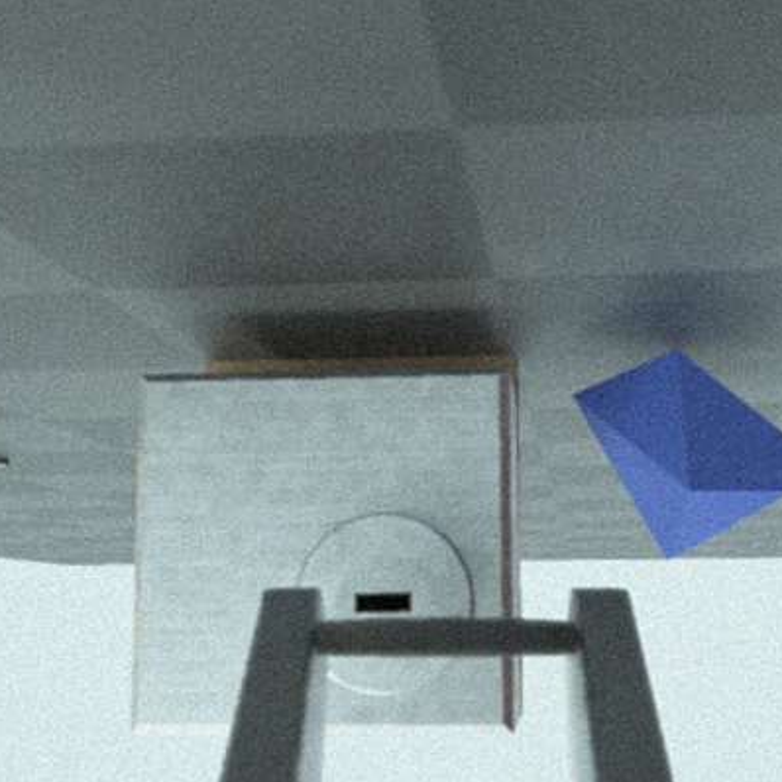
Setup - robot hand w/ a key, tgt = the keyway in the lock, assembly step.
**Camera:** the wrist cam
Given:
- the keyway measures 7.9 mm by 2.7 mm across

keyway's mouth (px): [383, 602]
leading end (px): [446, 649]
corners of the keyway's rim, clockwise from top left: [354, 593], [411, 592], [411, 612], [354, 612]
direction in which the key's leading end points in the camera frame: [0.00, 0.19, 0.98]
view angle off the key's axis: 1 degree

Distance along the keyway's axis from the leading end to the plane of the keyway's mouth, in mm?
Hard to tell when looking along the axis: about 0 to 18 mm. A look from the side would settle it.
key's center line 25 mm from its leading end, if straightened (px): [428, 654]

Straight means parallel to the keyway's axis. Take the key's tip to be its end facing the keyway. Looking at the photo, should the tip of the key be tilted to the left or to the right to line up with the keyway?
To the right.

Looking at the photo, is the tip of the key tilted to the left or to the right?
To the left.

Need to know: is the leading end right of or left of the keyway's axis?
right

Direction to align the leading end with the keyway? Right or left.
left

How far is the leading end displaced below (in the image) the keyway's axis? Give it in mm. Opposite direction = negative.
6

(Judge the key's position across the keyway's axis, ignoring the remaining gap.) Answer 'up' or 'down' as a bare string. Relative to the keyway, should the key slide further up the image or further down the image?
up

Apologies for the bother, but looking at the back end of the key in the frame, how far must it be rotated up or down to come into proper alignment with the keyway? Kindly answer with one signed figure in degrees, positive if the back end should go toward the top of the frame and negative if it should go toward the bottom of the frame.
-2°

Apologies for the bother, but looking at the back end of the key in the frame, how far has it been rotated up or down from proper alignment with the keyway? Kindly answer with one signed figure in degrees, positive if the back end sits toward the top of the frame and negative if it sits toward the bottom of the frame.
+2°
